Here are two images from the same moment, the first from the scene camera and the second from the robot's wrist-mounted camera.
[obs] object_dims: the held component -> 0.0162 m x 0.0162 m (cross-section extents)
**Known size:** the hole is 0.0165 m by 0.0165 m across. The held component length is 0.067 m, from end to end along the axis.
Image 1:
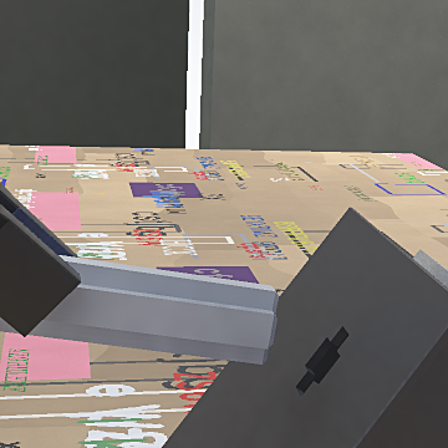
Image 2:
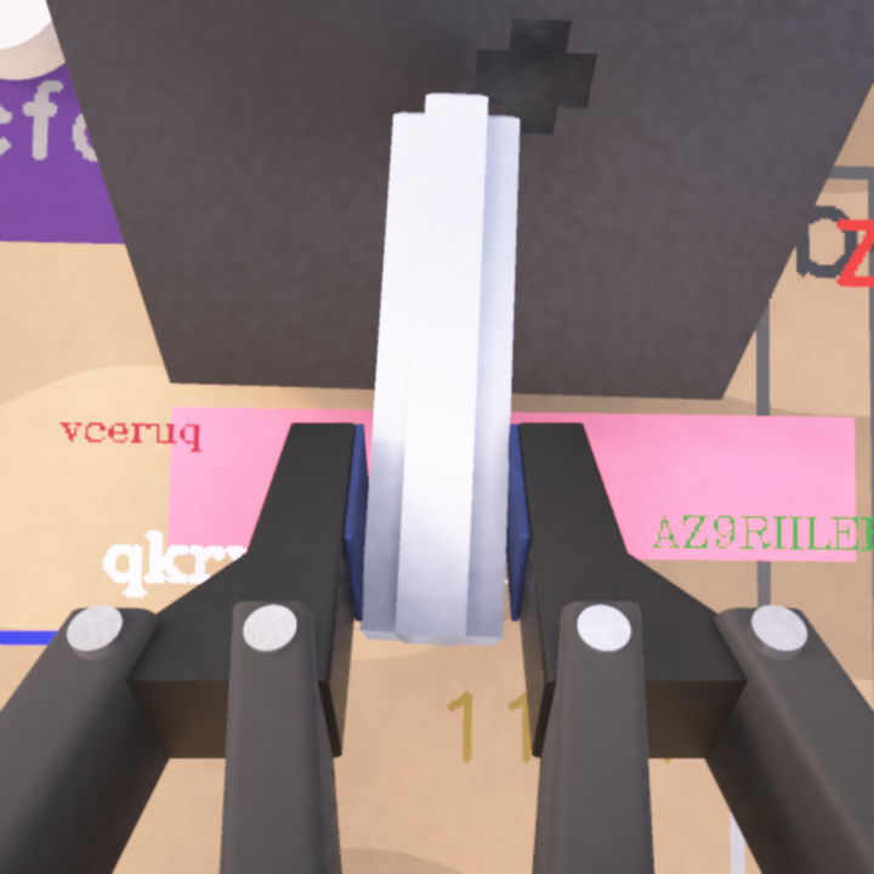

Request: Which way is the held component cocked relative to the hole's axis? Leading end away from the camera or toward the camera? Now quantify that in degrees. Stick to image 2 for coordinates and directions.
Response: toward, 27.0°

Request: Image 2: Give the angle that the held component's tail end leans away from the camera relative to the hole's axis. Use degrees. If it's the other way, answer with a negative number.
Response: 27.0
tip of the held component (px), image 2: (456, 126)
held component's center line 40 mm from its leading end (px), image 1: (83, 299)

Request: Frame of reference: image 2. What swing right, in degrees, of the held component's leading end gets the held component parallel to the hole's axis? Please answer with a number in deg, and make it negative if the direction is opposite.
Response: -6.1

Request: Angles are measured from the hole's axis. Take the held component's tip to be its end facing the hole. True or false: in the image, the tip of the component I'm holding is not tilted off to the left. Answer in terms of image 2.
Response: True

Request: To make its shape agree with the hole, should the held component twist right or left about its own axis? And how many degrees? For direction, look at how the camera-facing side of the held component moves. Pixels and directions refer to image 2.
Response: right, 2.3°
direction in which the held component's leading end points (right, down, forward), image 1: [0.94, 0.17, 0.30]
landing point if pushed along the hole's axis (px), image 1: (310, 352)
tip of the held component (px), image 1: (271, 325)
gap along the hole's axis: 10.9 mm
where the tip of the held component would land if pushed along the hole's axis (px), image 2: (455, 85)

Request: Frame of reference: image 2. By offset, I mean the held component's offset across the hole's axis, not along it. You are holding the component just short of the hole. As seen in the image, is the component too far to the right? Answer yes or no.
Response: No

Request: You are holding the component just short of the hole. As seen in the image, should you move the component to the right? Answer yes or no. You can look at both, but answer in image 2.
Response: Yes
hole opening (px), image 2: (533, 79)
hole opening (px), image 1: (322, 360)
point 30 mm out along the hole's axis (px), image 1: (209, 280)
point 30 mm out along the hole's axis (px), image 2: (551, 206)
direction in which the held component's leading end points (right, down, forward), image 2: [0.05, -0.98, 0.20]

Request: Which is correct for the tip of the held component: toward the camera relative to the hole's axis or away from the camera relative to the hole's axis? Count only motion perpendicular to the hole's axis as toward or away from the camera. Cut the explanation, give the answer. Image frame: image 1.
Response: away

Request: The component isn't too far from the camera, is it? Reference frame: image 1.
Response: Yes, it is.
